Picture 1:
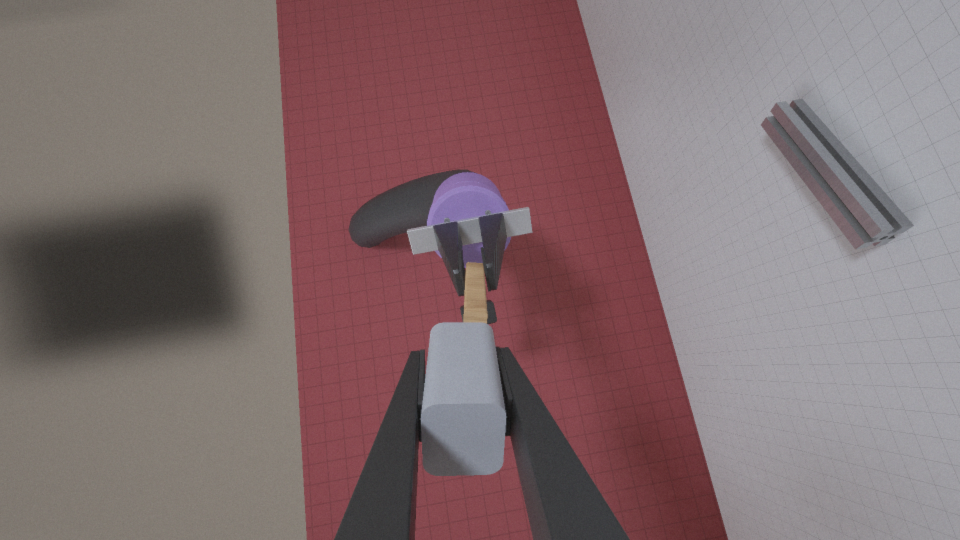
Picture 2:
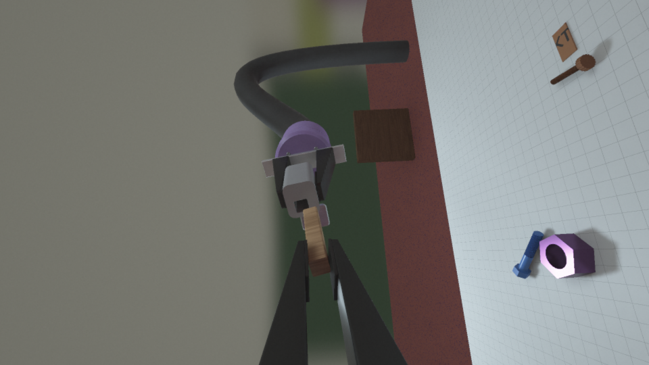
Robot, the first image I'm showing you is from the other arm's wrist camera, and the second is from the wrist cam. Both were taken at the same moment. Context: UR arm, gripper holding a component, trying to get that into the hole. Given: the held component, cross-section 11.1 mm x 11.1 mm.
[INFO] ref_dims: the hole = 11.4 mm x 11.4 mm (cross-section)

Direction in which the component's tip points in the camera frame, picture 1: [0.02, 0.38, -0.93]
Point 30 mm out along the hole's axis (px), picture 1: (459, 309)
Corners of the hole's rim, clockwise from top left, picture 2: (293, 201), (306, 198), (309, 210), (296, 213)
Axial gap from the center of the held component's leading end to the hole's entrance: 17.0 mm
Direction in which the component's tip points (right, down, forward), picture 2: [-0.12, -0.36, 0.93]
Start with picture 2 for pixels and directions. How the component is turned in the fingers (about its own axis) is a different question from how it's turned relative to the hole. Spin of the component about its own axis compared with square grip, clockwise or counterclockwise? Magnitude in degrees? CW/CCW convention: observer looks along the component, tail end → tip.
15° counterclockwise
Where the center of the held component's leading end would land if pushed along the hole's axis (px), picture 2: (310, 204)
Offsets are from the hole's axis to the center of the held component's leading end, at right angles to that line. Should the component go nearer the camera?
No
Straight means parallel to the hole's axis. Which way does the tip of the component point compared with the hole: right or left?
Left
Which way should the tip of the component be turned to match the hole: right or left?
Right
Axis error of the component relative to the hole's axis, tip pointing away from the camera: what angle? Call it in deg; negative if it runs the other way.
+1
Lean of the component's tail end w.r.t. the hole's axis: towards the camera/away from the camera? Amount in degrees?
1° towards
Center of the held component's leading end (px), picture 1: (475, 322)
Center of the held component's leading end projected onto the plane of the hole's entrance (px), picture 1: (476, 342)
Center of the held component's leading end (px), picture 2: (311, 213)
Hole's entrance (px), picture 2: (301, 206)
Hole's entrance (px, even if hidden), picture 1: (459, 342)
